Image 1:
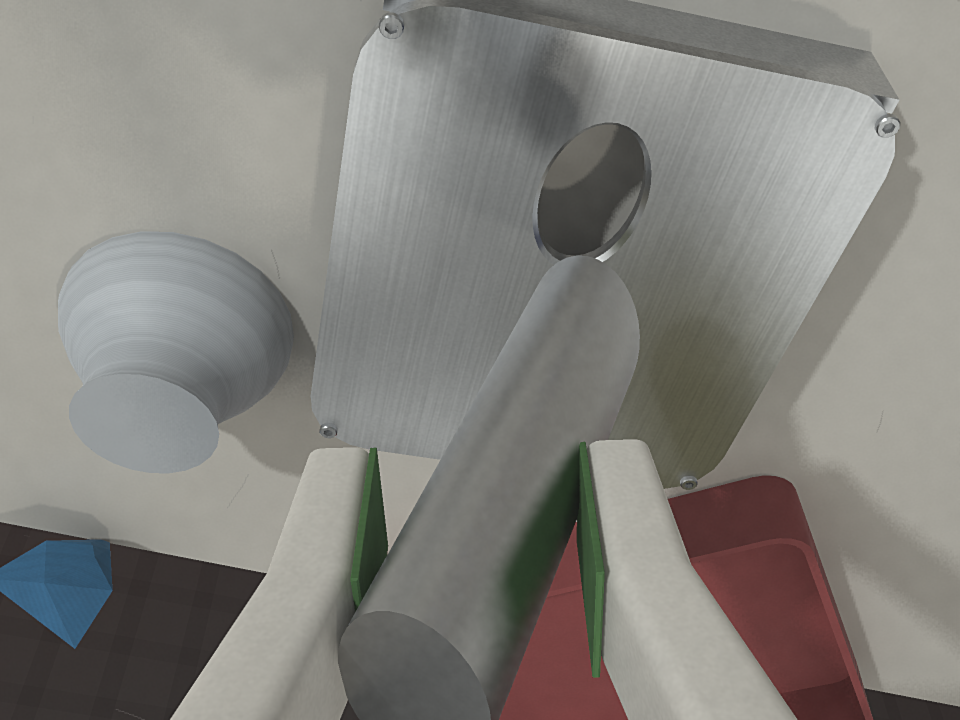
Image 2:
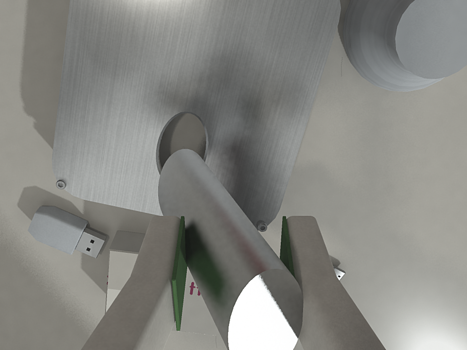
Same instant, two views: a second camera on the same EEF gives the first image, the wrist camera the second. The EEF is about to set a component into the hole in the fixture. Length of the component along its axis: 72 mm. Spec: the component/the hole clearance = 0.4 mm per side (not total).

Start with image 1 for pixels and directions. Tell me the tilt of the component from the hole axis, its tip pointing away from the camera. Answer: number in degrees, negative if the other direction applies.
7
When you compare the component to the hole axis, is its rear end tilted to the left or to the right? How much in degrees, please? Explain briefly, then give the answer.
Tip at (582, 337)
50 mm back along its center line: (480, 557)
If it were straight, that would be at (607, 589)
The difference has a component of 122.3 px to the left
At about 7.45 px/mm, that's 122.3 / 7.45 = 16.4 mm
Its rear end leans asin(16.4 / 50) = 19° that way, so its tip points to the right
Answer: Left, 19°
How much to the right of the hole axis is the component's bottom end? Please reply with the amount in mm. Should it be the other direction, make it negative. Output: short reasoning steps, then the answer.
Tip at (582, 337), hole at (590, 200)
Gap along the axis ≈ 41.7 mm
Pushed straight in, it lands at (569, 197)
Its miss has a component of 21.1 px to the left
Scale that way ≈ 5.02 px/mm
Offset = 21.1 / 5.02 = 4.2 mm
Answer: -4.2
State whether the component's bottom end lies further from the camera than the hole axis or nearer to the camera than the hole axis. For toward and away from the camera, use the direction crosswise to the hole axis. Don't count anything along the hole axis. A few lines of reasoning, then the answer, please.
Image 1: tip at (582, 337), hole at (590, 200)
Image 2: tip at (184, 191), hole at (182, 150)
Let g be the gap along the axis, d the offset away from image 1's camera, and s the offset to the right in image 1
s ≈ -4.2 mm
In image 1 it looks 22.6 mm out along the axis: 0.57 g + 0.82 d + 0.01 s = 22.6
In image 2 it looks 14.0 mm out along the axis: 0.34 g - 0.87 d + 0.36 s = 14.0
Solving: g = 41.8 mm, d = -1.5 mm
Answer: Nearer
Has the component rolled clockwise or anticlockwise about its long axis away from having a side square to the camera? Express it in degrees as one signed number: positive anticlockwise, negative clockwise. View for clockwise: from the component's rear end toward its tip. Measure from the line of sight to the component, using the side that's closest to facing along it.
17
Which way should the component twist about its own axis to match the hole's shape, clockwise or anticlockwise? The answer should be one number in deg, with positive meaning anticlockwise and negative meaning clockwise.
-14
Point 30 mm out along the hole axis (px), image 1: (602, 297)
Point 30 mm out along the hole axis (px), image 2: (175, 176)
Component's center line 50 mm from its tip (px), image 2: (233, 271)
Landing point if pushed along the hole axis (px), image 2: (191, 152)
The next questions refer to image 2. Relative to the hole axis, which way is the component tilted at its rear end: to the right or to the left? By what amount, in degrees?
Right, 20°
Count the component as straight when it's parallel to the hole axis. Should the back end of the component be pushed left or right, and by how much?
Left, 20°
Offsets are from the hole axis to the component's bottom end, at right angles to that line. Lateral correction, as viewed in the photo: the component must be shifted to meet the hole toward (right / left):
Left
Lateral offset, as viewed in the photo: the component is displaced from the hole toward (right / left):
Right
